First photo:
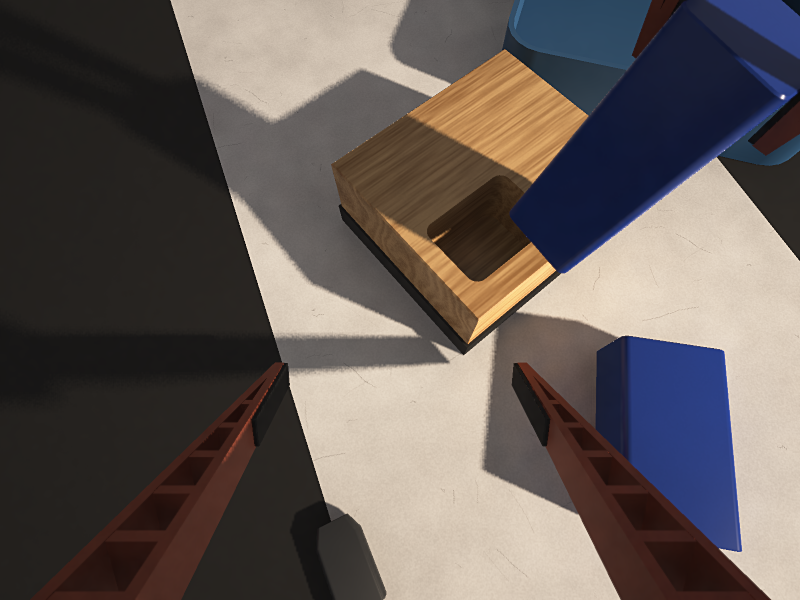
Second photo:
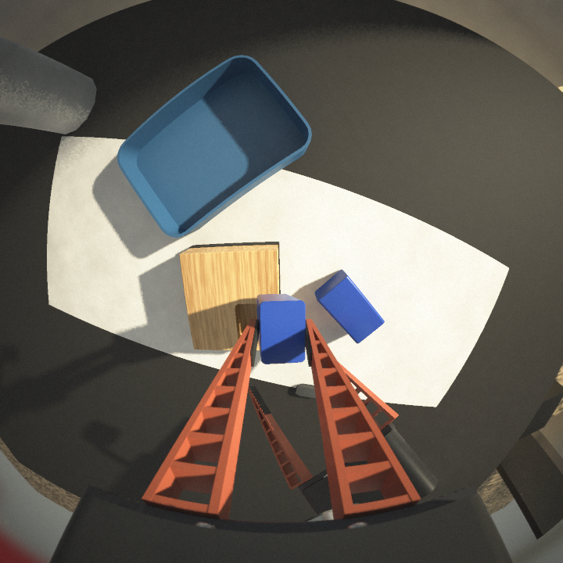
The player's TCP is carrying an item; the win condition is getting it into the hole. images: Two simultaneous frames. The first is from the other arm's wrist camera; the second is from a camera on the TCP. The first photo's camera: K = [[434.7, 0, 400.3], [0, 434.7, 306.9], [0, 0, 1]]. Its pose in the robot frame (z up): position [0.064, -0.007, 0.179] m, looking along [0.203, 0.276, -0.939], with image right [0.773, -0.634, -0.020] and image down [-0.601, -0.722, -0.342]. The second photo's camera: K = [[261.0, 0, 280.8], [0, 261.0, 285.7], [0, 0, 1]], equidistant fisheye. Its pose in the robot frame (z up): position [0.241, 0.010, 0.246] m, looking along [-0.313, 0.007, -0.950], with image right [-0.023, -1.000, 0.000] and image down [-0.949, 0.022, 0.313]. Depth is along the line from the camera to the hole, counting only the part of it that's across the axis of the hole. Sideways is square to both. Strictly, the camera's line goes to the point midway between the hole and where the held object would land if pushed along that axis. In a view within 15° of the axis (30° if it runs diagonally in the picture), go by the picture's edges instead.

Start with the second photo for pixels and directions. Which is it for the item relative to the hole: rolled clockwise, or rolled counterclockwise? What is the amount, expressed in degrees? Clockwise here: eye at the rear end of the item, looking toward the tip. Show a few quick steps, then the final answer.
Across its tip, its midline runs from (257, 317) to (288, 316)
Matched to the hole, that would run from (257, 317) to (288, 315)
So it's rolled about 1° clockwise
Answer: clockwise, 1 deg
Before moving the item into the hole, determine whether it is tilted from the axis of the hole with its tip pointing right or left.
left
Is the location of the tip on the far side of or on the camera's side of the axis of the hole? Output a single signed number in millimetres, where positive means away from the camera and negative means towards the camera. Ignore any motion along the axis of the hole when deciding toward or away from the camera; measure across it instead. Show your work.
The second photo: tip at (273, 316), hole at (252, 324)
The first photo: tip at (566, 221), hole at (489, 225)
Let g be the gap along the axis, d the offset away from the second photo's camera, and s the offset to the right in the second photo
s ≈ 16.3 mm
In the second photo it looks -10.0 mm out along the axis: 0.46 g + 0.89 d - 0.07 s = -10.0
In the first photo it looks 8.3 mm out along the axis: 0.53 g - 0.63 d - 0.56 s = 8.3
Solving: g = 13.0 mm, d = -16.7 mm
Answer: -16.7
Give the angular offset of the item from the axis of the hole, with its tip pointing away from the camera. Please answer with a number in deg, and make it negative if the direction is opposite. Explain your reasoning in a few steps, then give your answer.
Tip at (273, 316)
50 mm back along its center line: (280, 328)
If it were straight, that would be at (270, 349)
The difference has a component of 20.5 px towards the camera
At about 1.37 px/mm, that's 20.5 / 1.37 = 15.0 mm
Its rear end leans asin(15.0 / 50) = 17° that way, so its tip points away from the camera
Answer: 17
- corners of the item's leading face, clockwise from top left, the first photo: (506, 213), (572, 175), (621, 228), (560, 275)
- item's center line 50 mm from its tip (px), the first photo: (701, 93)
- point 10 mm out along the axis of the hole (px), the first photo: (494, 210)
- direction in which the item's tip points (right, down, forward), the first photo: [-0.28, 0.40, 0.87]
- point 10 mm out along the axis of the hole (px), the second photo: (251, 329)
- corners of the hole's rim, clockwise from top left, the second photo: (234, 304), (267, 303), (269, 343), (238, 343)
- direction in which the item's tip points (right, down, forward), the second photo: [-0.12, -0.03, 0.99]
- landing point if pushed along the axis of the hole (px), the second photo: (273, 310)
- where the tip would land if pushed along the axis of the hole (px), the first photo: (554, 240)
